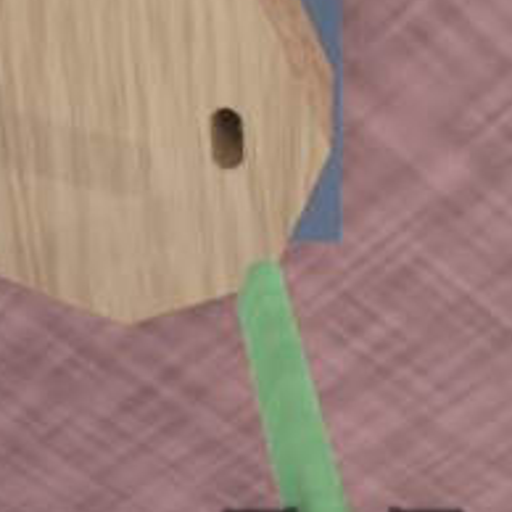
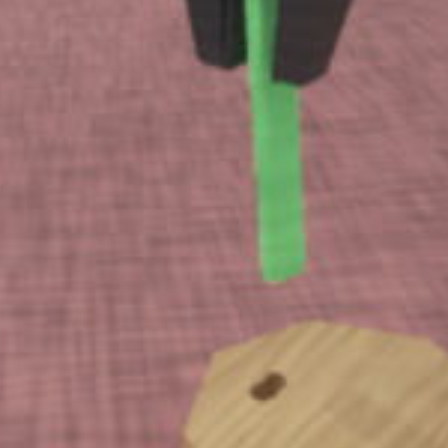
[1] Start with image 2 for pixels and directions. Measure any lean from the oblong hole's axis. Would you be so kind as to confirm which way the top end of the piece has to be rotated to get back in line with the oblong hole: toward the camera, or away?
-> Toward

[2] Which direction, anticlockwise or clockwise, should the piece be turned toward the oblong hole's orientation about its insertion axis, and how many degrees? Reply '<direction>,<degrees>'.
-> anticlockwise,17

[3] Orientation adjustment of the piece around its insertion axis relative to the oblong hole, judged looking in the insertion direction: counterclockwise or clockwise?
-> counterclockwise

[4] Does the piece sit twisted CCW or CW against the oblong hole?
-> It sits twisted 17° CW.

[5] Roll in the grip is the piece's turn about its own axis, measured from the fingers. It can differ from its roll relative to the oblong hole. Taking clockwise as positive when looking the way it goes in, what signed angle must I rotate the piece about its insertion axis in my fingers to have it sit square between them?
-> -17°

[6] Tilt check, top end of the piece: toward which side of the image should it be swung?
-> Right

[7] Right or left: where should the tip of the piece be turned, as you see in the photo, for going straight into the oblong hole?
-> left

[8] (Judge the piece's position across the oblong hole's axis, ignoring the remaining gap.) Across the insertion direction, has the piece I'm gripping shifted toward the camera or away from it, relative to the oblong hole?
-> It has shifted away from the camera.

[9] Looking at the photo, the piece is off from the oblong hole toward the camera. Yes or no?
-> No
